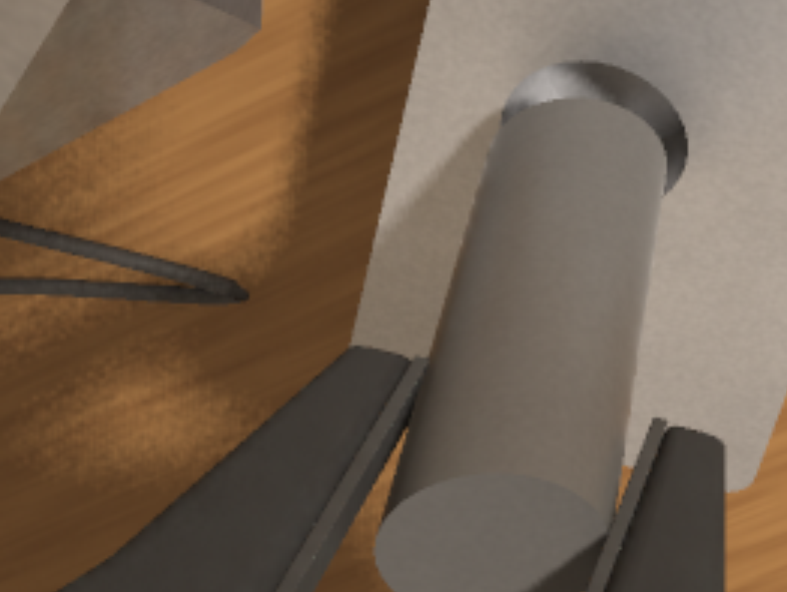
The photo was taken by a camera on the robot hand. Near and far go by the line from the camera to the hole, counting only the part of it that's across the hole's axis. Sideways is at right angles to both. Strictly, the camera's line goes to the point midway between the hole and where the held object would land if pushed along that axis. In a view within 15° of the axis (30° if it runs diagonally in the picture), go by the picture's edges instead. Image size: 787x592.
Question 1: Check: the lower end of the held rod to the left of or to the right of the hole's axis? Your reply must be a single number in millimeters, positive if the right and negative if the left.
0

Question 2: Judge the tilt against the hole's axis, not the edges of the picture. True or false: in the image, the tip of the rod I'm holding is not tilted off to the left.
False

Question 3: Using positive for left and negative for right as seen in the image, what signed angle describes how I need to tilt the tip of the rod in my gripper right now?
-11°

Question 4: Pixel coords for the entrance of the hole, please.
(594, 139)

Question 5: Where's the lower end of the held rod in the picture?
(577, 165)

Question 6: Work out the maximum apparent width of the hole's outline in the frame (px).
190

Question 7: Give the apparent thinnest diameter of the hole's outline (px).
147

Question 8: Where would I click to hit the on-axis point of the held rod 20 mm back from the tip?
(543, 325)

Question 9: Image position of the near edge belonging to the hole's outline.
(631, 72)

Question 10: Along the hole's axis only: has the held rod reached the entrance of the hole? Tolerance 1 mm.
No

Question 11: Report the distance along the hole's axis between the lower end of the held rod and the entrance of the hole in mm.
5 mm

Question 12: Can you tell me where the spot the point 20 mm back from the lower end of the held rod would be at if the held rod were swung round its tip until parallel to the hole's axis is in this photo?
(496, 313)

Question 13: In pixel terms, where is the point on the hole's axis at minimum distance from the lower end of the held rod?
(578, 168)

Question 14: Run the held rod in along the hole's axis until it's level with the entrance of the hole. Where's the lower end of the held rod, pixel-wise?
(594, 136)
